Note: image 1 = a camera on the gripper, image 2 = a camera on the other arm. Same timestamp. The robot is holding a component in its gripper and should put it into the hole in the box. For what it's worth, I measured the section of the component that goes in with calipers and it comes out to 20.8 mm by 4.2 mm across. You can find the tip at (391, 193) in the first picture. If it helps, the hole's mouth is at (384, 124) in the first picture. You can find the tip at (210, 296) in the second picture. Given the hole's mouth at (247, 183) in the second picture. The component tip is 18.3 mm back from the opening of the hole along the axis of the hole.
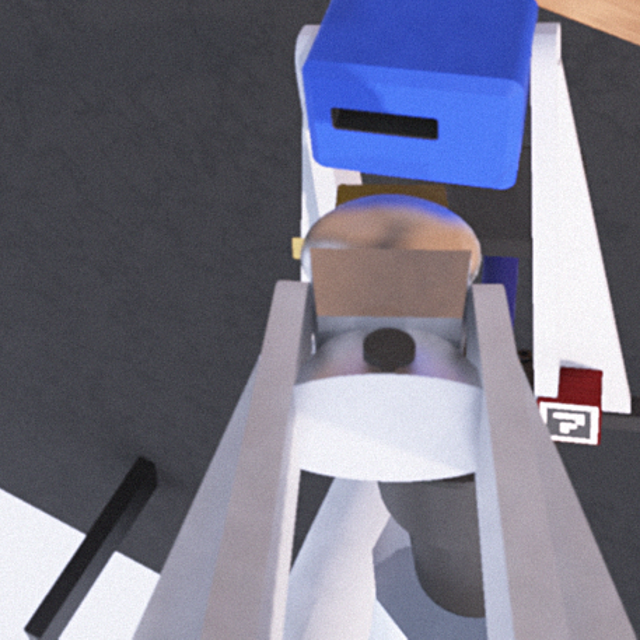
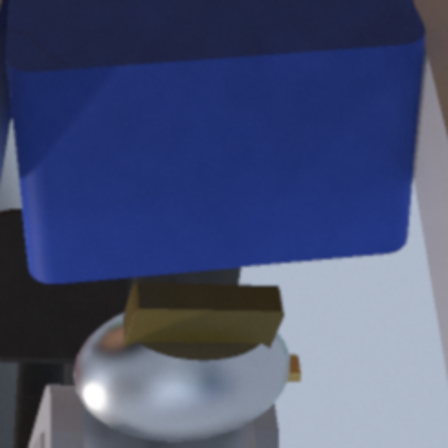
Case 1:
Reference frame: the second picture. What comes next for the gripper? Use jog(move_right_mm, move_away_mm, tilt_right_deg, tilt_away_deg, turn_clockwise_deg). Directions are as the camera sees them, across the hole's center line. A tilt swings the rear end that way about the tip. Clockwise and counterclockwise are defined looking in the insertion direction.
jog(5.0, 1.8, 13, -11, -1)
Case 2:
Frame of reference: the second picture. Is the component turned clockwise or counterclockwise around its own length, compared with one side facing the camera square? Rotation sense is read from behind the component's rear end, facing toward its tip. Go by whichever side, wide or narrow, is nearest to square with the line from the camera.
clockwise
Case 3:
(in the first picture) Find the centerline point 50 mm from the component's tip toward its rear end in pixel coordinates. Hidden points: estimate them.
(388, 375)
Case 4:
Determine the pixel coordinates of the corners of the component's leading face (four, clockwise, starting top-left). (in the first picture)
(339, 183), (443, 185), (442, 202), (340, 201)
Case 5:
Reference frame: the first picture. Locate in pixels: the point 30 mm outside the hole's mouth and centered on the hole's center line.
(351, 229)
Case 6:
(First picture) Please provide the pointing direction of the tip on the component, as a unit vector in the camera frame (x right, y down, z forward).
[0.03, -0.56, 0.83]
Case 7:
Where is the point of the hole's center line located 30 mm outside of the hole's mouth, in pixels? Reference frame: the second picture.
(246, 347)
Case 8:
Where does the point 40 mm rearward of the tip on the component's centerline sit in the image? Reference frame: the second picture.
(157, 438)
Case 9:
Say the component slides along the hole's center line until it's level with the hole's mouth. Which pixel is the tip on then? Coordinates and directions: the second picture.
(208, 193)
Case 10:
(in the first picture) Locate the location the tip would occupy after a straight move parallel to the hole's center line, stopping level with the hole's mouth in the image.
(409, 131)
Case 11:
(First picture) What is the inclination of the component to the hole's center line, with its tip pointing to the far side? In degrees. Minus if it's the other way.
+15
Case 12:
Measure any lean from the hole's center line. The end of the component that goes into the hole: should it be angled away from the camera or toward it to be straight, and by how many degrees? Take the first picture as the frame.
Toward the camera, 15°
